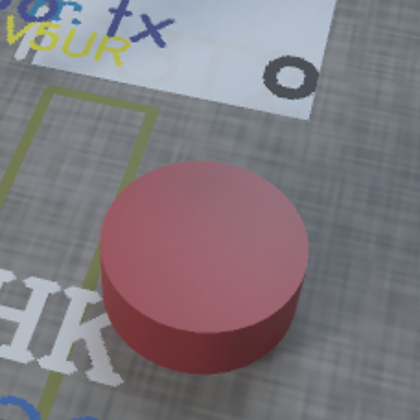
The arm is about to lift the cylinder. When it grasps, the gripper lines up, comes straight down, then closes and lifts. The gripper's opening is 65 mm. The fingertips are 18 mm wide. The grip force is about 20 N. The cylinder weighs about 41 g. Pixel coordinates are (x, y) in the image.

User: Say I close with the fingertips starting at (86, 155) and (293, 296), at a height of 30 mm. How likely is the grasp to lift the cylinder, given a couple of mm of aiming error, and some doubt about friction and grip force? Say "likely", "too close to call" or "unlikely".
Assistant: unlikely
